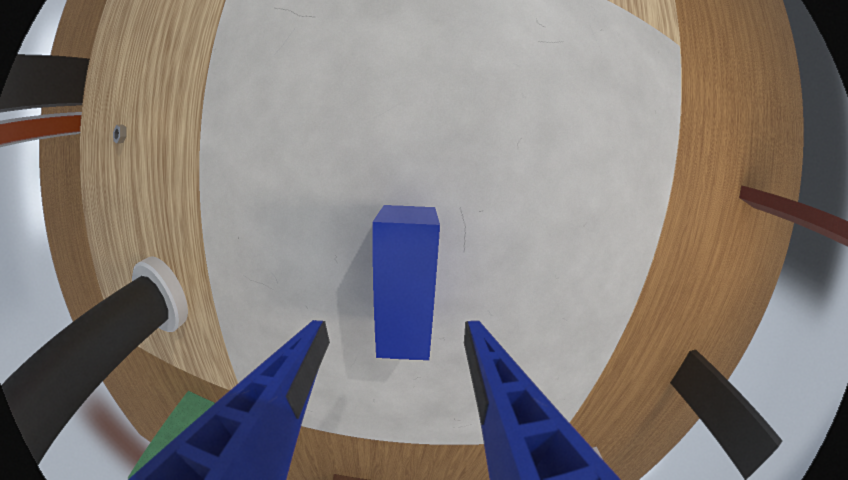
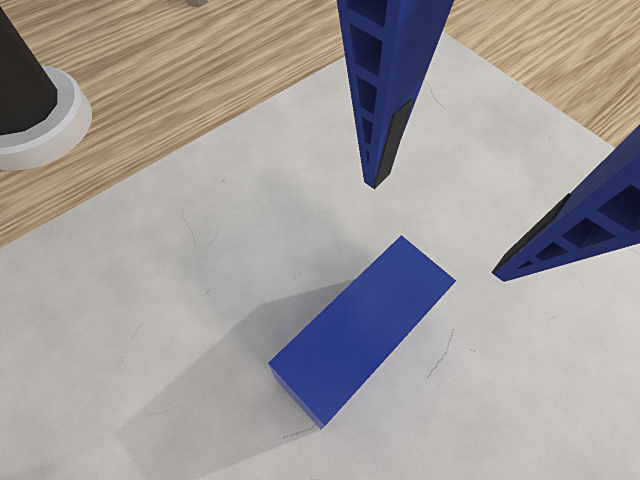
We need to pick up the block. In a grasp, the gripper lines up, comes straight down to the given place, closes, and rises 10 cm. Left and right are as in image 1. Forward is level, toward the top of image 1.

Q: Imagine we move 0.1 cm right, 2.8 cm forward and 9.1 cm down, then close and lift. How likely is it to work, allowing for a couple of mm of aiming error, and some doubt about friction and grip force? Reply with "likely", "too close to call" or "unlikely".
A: too close to call

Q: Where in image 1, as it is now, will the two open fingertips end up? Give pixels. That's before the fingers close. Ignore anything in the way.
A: [366, 207] and [446, 206]

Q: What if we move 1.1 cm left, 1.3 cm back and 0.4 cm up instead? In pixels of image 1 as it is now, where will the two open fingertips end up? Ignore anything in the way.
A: [305, 360] and [433, 365]

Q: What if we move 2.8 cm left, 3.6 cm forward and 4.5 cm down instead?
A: [292, 212] and [391, 208]

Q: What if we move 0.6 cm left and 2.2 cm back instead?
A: [324, 371] and [446, 374]

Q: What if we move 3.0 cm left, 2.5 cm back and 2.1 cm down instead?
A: [293, 343] and [390, 349]
